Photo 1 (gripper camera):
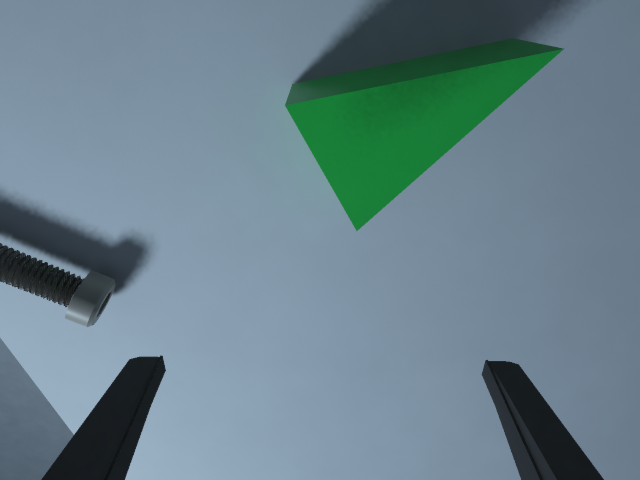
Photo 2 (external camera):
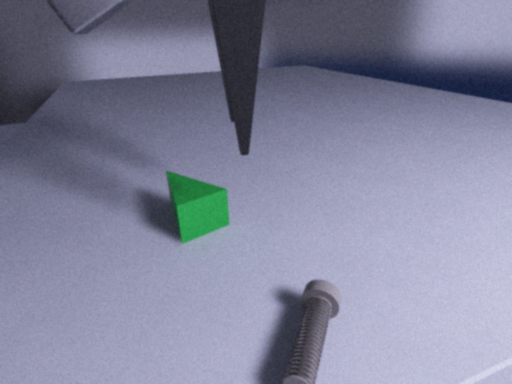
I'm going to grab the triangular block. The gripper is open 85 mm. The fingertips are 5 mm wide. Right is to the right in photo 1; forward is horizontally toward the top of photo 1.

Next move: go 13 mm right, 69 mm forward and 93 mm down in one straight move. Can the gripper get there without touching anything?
No.
